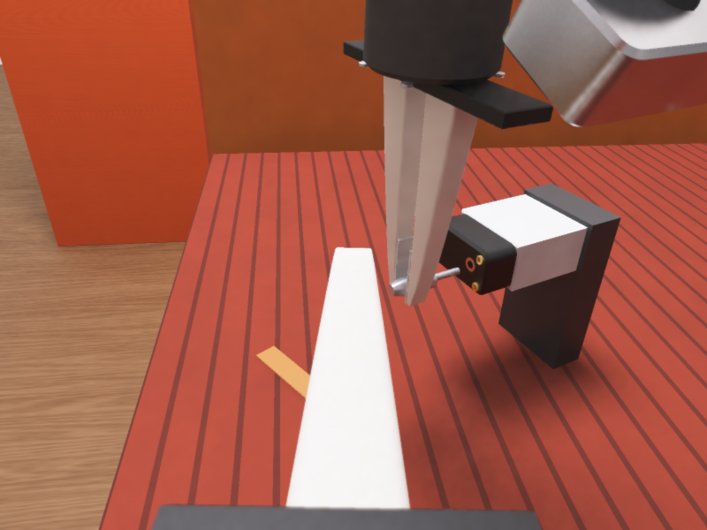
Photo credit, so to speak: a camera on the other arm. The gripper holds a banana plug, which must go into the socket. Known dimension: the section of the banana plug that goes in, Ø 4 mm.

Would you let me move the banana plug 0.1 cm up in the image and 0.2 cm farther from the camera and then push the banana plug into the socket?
Not yet. That move goes the wrong way. Shift the banana plug 0.1 cm up in the image and 0.2 cm closer to the camera. Then guide it straight in.
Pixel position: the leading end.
(458, 270)
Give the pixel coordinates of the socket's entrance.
(470, 264)
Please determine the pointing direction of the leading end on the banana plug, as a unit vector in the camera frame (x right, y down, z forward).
[0.88, -0.23, 0.41]
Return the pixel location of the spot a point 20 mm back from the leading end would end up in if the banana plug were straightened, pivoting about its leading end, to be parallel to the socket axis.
(428, 279)
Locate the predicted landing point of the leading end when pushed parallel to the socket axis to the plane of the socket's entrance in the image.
(468, 267)
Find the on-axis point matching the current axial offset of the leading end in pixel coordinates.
(459, 267)
